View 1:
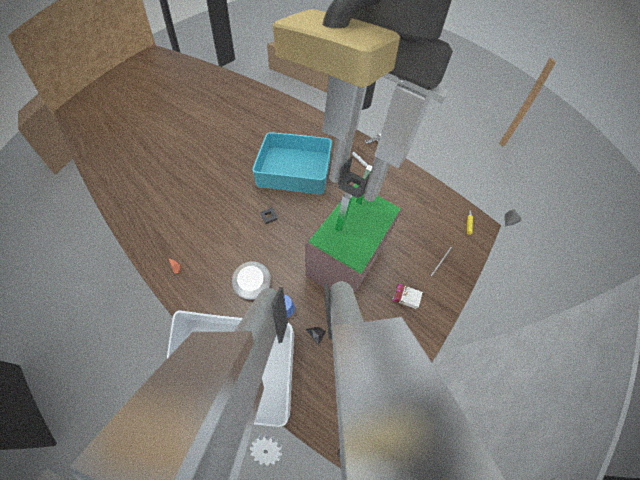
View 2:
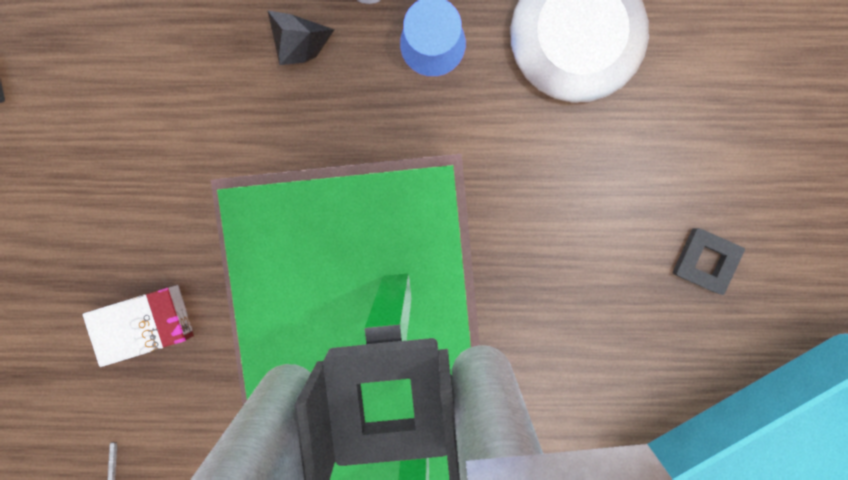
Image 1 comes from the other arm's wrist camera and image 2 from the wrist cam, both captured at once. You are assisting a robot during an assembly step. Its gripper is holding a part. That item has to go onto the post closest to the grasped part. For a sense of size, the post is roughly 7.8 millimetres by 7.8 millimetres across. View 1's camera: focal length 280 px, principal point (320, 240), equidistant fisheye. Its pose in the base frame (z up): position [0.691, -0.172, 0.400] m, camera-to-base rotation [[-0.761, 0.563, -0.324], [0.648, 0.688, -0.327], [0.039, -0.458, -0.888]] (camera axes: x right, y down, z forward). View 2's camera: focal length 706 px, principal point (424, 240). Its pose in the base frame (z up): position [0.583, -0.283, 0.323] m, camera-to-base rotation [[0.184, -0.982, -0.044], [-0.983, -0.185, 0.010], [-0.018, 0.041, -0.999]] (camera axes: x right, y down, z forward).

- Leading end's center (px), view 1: (353, 186)
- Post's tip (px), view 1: (347, 195)
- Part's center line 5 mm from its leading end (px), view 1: (354, 183)
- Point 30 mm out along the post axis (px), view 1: (353, 175)
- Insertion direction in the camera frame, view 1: [-0.09, 0.53, 0.85]
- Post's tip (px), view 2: (384, 343)
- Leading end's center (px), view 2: (388, 395)
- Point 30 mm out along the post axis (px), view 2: (373, 391)
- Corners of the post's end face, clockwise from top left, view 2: (364, 328), (400, 324), (404, 359), (368, 362)
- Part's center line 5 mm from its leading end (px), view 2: (386, 404)
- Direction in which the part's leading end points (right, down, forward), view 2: [0.01, -0.13, 0.99]
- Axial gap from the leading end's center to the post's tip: 4.8 mm
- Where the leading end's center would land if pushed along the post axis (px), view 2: (389, 387)
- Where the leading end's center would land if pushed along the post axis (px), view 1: (352, 190)

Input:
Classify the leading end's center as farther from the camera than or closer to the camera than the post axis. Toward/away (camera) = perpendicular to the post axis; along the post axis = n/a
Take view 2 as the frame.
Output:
Farther

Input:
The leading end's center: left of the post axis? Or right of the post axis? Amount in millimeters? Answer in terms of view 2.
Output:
Right, 2.9 mm

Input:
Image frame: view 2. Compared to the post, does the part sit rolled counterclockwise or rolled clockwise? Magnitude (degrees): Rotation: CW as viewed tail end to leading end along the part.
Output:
0°
